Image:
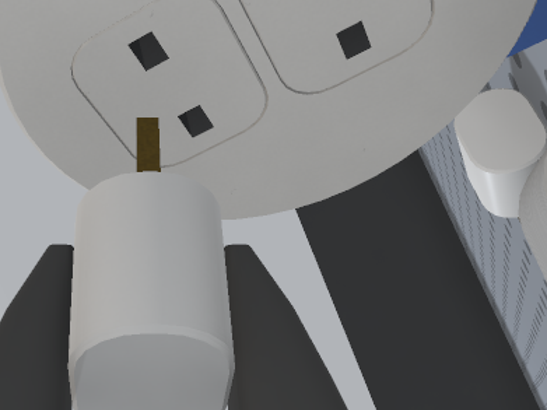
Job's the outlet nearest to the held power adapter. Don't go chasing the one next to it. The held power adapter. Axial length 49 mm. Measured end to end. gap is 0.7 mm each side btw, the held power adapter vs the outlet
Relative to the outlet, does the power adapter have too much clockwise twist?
Yes.
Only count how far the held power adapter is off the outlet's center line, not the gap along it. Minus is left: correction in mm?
9.1 mm
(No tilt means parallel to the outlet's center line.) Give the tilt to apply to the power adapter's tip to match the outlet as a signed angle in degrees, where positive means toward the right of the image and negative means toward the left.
-7°
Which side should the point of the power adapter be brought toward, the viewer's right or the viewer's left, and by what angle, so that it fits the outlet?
The viewer's left, 7°
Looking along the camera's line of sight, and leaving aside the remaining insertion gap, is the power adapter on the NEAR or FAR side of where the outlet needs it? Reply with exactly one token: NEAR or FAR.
FAR
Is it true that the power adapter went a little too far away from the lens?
Yes
